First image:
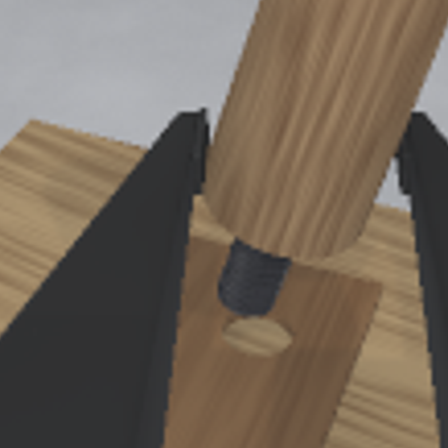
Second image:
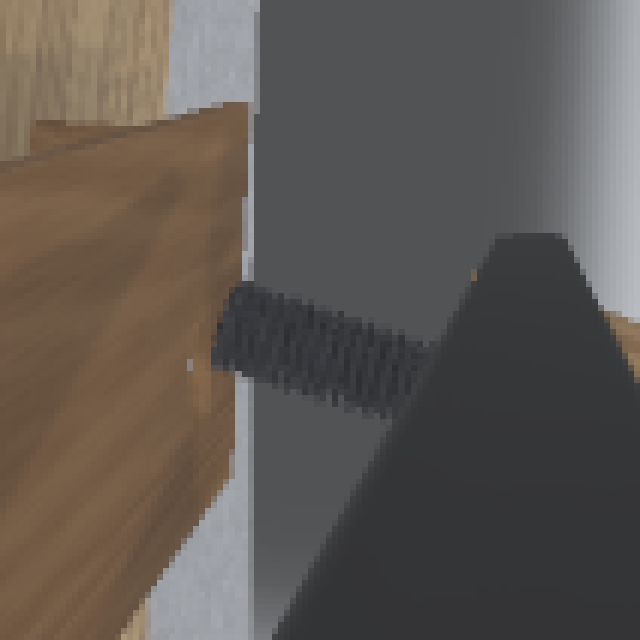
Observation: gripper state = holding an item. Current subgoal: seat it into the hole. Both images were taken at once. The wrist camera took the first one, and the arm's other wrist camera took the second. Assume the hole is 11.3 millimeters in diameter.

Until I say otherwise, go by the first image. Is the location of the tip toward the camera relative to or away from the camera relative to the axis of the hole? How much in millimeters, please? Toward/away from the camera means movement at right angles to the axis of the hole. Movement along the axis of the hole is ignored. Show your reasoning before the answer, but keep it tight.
The first image: tip at (245, 296), hole at (257, 331)
The second image: tip at (226, 323), hole at (201, 375)
Let g be the gap along the axis, d the offset away from the first image's camera, and s the offset to the right in the first image
s ≈ -2.4 mm
In the first image it looks 5.4 mm out along the axis: 0.75 g + 0.66 d + 0.01 s = 5.4
In the second image it looks 2.1 mm out along the axis: 0.98 g + 0.17 d + 0.09 s = 2.1
Solving: g = 1.2 mm, d = 6.9 mm
So: 6.9 mm away
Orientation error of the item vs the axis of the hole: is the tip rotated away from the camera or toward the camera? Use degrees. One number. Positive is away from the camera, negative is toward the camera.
+5
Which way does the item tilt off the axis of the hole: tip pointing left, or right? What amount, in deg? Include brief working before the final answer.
Tip at (245, 296)
50 mm back along its center line: (339, 47)
If it were straight, that would be at (266, 18)
The difference has a component of 74.9 px right
At about 7.21 px/mm, that's 74.9 / 7.21 = 10.4 mm
Its back end leans asin(10.4 / 50) = 12° that way, so its tip points left
So: 12 deg left
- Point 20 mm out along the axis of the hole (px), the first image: (266, 230)
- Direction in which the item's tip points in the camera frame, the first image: [-0.29, 0.81, 0.51]
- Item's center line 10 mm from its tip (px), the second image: (320, 354)
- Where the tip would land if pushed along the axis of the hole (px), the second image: (215, 322)
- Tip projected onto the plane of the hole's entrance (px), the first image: (244, 302)
